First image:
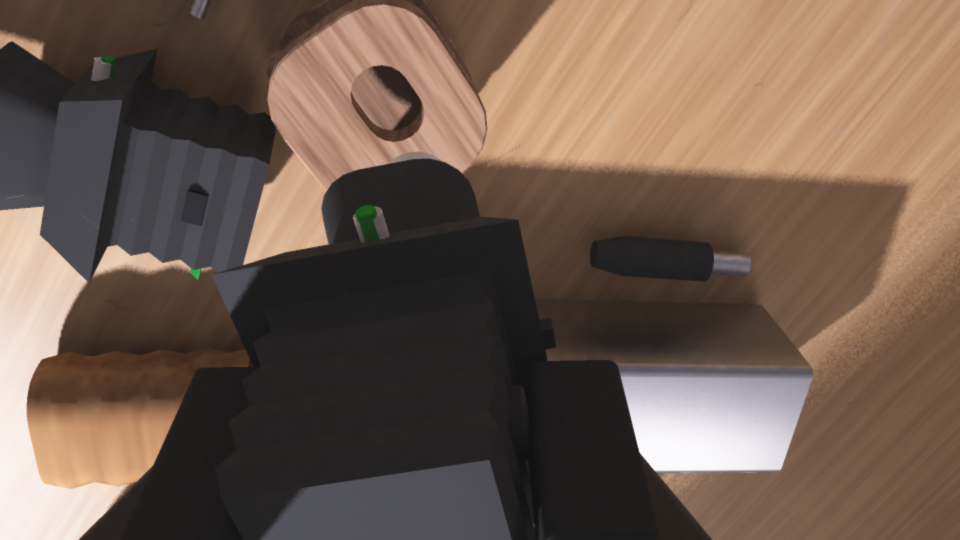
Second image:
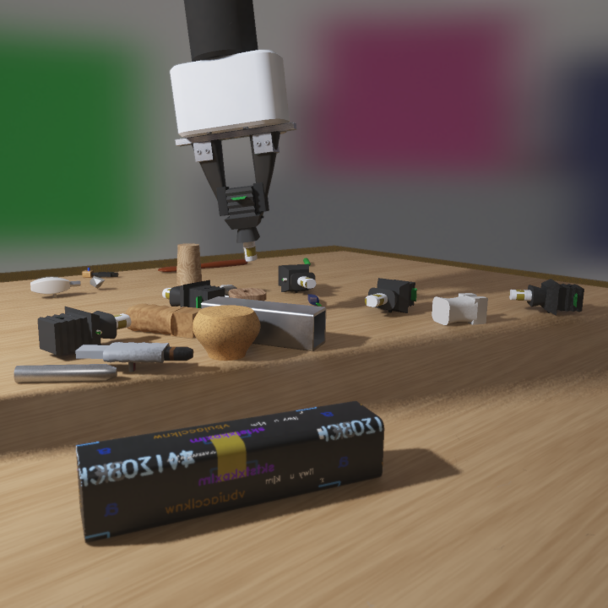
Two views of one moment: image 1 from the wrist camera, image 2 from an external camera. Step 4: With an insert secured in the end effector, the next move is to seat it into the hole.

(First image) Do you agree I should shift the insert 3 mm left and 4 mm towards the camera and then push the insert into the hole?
No. Swing the insert's rear end 8° right and 5° towards the camera, pivoting on its tip. Twist it 20° counterclockwise, as seen from its rear end. Then make that move, and guide it straight in.
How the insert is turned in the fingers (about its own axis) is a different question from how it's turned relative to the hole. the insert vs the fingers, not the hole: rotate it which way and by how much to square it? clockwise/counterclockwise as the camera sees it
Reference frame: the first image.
clockwise, 11°
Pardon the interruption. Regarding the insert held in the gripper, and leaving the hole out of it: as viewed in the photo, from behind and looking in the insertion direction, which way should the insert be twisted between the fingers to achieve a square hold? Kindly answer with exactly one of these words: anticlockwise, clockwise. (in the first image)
clockwise
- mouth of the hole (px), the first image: (387, 104)
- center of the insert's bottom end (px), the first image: (420, 192)
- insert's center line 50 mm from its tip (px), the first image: (400, 430)
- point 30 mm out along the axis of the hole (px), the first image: (397, 168)
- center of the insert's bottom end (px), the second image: (251, 259)
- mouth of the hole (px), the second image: (249, 291)
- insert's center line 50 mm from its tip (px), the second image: (243, 206)
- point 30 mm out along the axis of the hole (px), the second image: (249, 260)
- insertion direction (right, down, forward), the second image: [-0.01, 0.98, 0.20]
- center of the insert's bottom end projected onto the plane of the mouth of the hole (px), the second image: (251, 292)
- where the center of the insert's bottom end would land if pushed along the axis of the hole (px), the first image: (407, 123)
